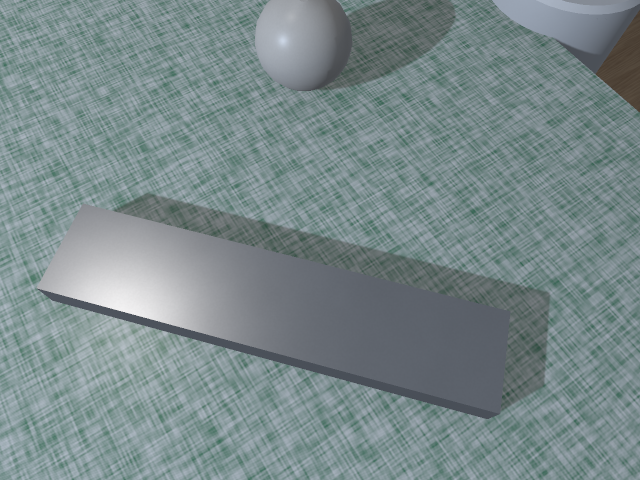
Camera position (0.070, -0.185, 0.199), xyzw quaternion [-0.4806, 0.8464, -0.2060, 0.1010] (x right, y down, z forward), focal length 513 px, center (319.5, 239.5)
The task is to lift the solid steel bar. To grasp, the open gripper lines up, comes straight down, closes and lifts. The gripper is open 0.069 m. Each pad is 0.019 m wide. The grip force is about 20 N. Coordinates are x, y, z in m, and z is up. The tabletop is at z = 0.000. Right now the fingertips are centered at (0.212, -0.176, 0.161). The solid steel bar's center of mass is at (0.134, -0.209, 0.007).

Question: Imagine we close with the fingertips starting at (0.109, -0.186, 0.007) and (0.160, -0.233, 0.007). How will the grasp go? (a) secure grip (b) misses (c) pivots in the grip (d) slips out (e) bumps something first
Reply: a
